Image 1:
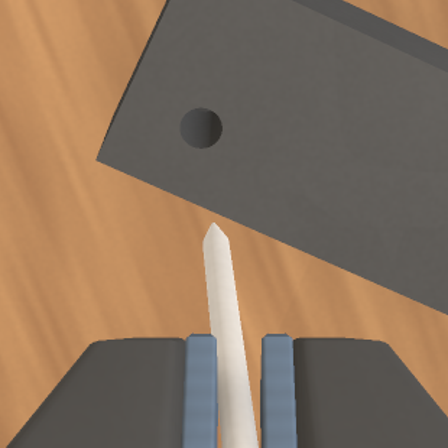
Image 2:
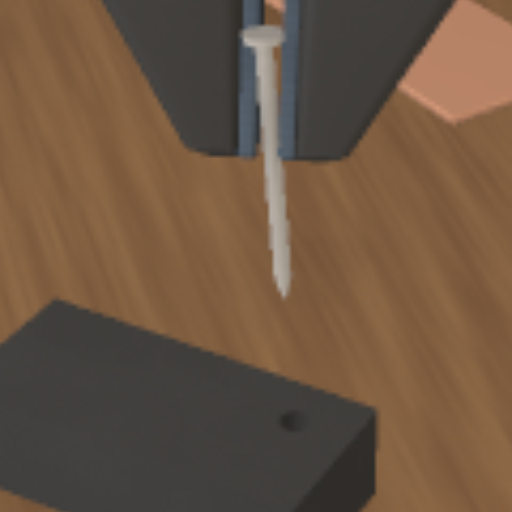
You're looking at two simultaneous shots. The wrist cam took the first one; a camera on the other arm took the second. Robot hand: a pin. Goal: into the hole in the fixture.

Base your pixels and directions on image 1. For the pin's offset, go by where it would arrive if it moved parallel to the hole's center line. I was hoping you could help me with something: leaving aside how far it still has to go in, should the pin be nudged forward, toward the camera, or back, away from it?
forward
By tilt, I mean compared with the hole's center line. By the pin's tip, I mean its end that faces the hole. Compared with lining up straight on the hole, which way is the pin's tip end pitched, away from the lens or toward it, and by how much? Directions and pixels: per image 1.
Toward the lens, 5°
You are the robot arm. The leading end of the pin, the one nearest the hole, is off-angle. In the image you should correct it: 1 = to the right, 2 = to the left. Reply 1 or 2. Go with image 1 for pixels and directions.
1
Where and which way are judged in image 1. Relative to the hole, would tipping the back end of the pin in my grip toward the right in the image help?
No
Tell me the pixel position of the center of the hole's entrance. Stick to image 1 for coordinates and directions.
[201, 128]
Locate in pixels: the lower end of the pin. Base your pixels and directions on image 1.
[213, 224]
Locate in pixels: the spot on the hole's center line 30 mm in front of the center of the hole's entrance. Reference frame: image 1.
[187, 249]
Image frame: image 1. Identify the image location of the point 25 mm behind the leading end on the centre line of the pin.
[235, 408]
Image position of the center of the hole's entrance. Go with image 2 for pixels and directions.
[295, 421]
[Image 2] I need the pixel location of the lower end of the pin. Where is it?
[284, 298]
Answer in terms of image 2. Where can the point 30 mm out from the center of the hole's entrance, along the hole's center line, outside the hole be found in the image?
[297, 247]
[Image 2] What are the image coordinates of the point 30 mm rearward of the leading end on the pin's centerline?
[267, 96]
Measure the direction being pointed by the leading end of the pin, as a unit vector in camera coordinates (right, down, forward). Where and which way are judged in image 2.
[-0.01, 0.83, 0.56]
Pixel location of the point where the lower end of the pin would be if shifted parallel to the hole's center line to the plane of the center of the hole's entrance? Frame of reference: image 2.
[284, 410]
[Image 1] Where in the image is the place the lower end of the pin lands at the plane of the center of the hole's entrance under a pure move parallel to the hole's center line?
[218, 149]
